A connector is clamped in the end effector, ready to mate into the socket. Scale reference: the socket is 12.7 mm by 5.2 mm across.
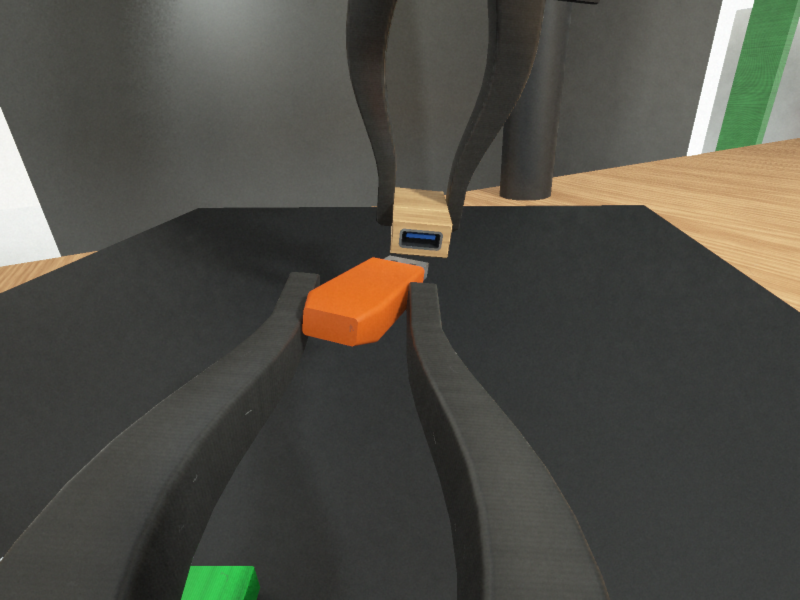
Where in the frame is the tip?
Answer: (407, 266)

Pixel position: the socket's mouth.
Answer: (420, 239)

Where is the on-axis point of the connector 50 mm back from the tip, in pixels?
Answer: (335, 322)

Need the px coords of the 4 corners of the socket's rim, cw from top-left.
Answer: (402, 230), (440, 234), (438, 248), (401, 245)

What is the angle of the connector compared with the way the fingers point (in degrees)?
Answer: 22°

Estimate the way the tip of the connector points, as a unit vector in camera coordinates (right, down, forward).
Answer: [0.28, -0.28, 0.92]

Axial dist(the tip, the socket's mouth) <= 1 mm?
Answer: No

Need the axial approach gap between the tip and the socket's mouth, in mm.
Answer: 21.9 mm

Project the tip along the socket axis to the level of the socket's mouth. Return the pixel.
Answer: (407, 237)

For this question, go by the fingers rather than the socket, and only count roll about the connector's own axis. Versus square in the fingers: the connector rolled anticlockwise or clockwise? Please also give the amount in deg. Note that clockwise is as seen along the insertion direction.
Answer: Clockwise, 2°

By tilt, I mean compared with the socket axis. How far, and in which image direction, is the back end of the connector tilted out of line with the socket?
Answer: 15° to the left

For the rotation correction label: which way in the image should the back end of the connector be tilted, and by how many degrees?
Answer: Right, 15°

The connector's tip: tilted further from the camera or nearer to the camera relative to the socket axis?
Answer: Further

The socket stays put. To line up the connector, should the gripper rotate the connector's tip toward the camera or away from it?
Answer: Rotate the tip 15° toward the camera.

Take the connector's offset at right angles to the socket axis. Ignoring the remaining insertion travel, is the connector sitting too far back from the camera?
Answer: No.
